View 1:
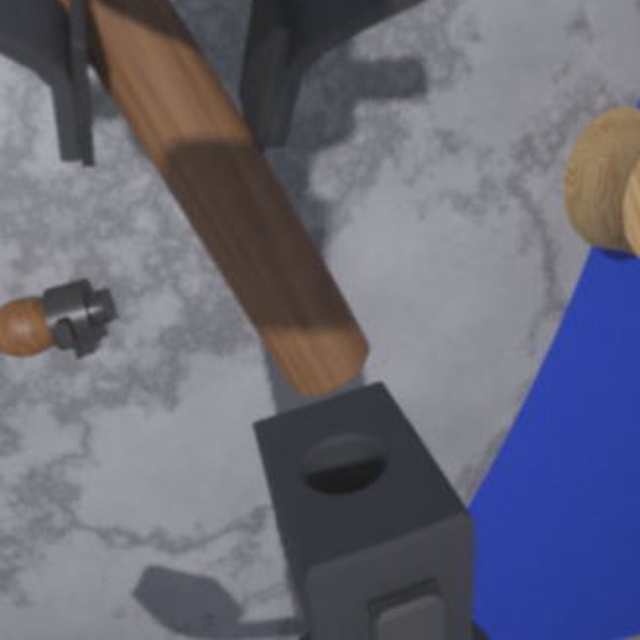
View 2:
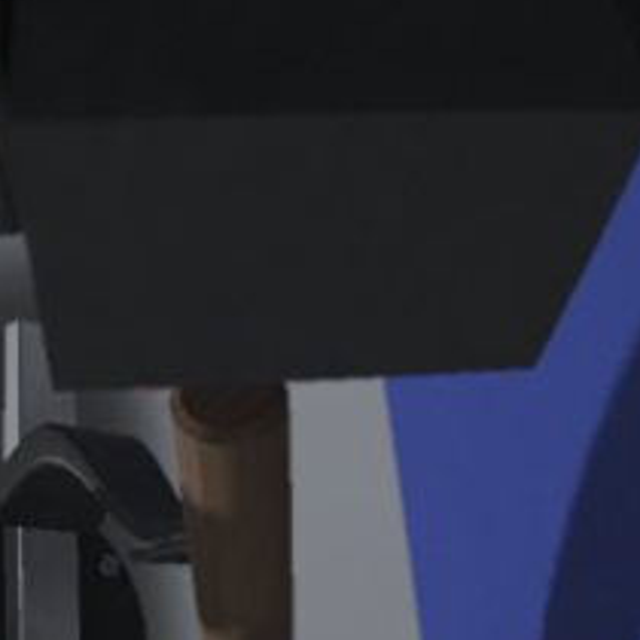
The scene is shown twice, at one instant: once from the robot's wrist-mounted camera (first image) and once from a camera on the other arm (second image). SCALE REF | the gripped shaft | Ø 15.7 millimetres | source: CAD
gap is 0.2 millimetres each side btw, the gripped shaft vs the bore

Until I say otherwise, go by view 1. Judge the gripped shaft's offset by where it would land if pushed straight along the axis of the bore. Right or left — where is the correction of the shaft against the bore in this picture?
Left
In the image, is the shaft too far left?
No
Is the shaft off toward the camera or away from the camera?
toward the camera
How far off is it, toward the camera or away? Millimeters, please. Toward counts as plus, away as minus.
+5.5 mm
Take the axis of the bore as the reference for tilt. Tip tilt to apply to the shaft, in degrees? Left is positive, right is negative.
+16°
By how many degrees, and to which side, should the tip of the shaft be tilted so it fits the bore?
16° to the left
